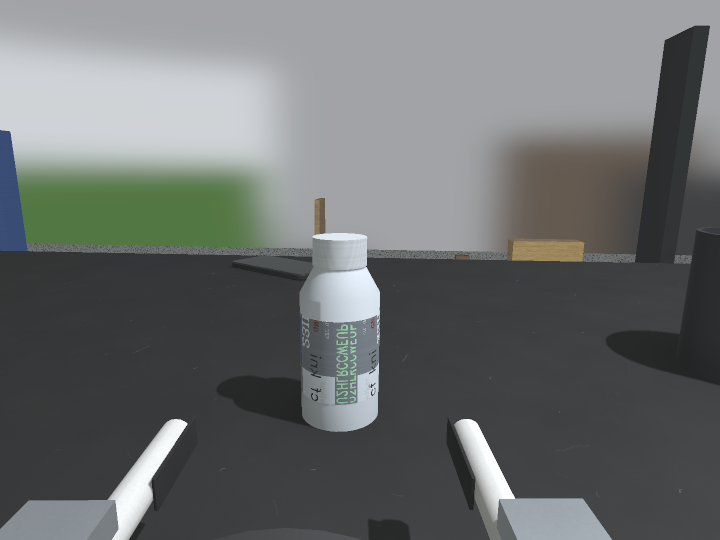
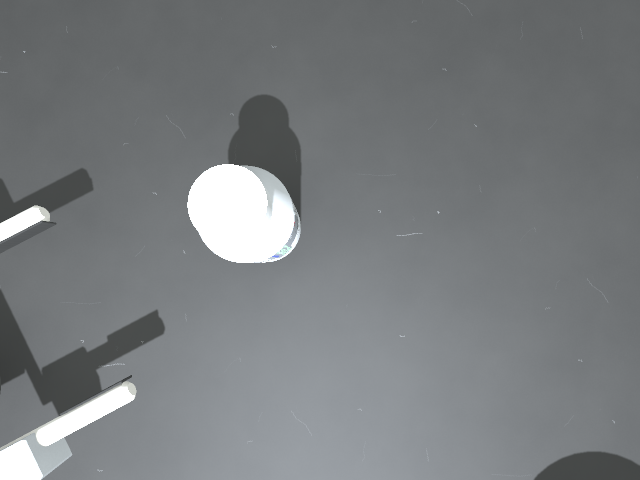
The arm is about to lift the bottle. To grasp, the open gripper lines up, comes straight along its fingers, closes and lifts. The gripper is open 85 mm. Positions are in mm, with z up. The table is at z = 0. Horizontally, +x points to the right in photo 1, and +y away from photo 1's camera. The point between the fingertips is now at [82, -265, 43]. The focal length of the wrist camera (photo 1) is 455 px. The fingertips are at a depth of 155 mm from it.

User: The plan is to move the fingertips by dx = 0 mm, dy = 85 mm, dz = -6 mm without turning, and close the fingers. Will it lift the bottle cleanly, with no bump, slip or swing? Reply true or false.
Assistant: true

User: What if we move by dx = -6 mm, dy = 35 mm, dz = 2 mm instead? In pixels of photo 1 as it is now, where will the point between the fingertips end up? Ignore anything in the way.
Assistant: [314, 379]

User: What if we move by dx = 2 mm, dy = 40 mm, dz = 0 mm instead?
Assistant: [333, 378]

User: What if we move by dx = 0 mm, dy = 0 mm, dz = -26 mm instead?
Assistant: [323, 497]

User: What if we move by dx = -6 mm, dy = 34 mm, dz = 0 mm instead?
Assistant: [313, 384]

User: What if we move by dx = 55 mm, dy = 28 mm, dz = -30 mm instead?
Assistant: [460, 460]

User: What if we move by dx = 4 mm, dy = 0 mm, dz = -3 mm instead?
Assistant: [333, 438]

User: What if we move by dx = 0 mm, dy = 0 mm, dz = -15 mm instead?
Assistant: [323, 468]
